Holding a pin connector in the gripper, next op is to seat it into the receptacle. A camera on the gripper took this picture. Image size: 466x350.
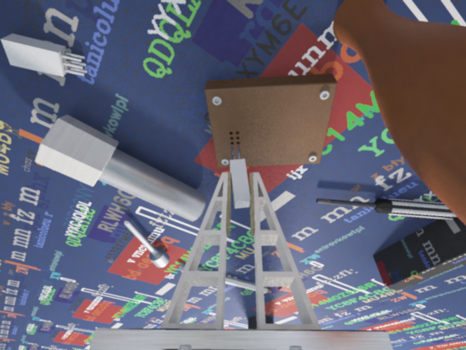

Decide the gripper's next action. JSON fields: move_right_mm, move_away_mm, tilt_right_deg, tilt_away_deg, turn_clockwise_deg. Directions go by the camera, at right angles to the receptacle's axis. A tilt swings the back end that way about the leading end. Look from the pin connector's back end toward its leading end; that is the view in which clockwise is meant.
{"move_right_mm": -0.5, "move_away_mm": -3.3, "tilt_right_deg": -8, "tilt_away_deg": -20, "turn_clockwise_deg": -3}
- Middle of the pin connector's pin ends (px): (235, 149)
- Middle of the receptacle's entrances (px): (234, 138)
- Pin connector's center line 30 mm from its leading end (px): (241, 200)
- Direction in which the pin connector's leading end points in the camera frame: [-0.11, -0.90, 0.41]
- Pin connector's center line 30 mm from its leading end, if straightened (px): (233, 189)
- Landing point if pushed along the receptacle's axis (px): (235, 143)
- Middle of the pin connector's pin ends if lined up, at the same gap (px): (234, 144)
